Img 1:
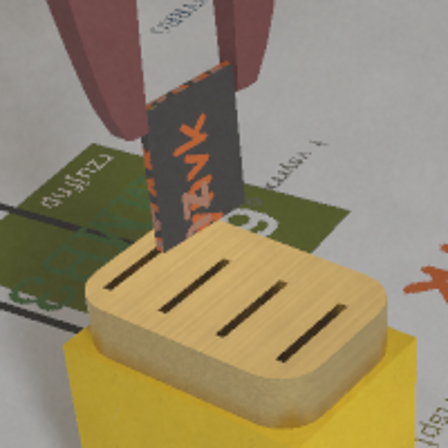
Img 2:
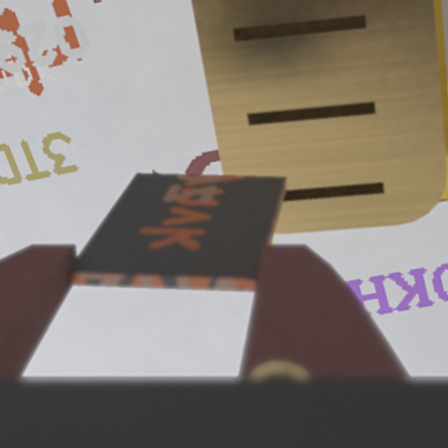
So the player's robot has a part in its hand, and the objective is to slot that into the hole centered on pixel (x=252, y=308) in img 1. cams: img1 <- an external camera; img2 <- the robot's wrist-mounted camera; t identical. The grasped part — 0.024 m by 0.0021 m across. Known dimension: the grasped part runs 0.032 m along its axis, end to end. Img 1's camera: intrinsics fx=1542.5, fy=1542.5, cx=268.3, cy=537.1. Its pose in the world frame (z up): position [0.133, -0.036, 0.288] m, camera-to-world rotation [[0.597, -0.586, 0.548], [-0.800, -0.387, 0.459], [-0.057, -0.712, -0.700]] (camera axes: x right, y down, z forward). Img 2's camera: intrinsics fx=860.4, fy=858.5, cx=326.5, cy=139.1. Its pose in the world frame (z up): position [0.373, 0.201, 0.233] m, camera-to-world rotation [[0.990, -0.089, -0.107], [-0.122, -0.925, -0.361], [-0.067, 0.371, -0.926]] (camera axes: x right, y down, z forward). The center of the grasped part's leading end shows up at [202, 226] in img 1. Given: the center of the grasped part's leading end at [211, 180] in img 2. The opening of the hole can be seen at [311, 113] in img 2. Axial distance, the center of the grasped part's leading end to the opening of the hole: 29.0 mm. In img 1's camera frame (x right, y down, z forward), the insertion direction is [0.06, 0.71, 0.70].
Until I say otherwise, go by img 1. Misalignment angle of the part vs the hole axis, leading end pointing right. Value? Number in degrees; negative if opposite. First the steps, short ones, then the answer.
Leading end at [202, 226]
30 mm back along its center line: [186, 94]
If it were straight, that would be at [188, 95]
The difference has a component of 2.2 px left
At about 5.13 px/mm, that's 2.2 / 5.13 = 0.4 mm
Its rear end leans asin(0.4 / 30) = 1° that way, so its leading end points right
So: 1
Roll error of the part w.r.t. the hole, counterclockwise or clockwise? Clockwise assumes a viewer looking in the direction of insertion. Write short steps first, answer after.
Across its leading end, its midline runs from [160, 252] to [242, 202]
Matched to the hole, that would run from [165, 254] to [237, 199]
So it's rolled about 7° clockwise
So: Clockwise
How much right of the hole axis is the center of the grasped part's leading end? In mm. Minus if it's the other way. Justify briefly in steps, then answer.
Leading end at [202, 226], hole at [252, 308]
Gap along the axis ≈ 29.0 mm
Pushed straight in, it lands at [213, 338]
Its miss has a component of 41.3 px left
Scale that way ≈ 4.46 px/mm
Offset = 41.3 / 4.46 = 9.3 mm
So: -9.3
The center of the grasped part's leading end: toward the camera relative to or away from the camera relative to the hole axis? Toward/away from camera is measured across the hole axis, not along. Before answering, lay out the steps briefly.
Img 1: leading end at [202, 226], hole at [252, 308]
Img 2: leading end at [211, 180], hole at [311, 113]
Let g be the gap along the axis, d the offset away from img 1's camera, and s the offset to the right in img 1
s ≈ -9.3 mm
In img 1 it looks 17.6 mm out along the axis: 0.81 g + 0.59 d + 0.01 s = 17.6
In img 2 it looks 14.1 mm out along the axis: 0.35 g - 0.82 d + 0.45 s = 14.1
Solving: g = 29.1 mm, d = -9.9 mm
So: Toward
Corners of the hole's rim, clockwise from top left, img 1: [214, 334], [279, 280], [288, 283], [223, 338]
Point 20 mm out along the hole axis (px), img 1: [246, 233]
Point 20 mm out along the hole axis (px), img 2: [301, 154]
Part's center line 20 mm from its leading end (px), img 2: [183, 237]
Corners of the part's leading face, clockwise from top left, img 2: [137, 172], [286, 176], [286, 188], [138, 184]
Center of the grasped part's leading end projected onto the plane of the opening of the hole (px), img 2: [240, 117]
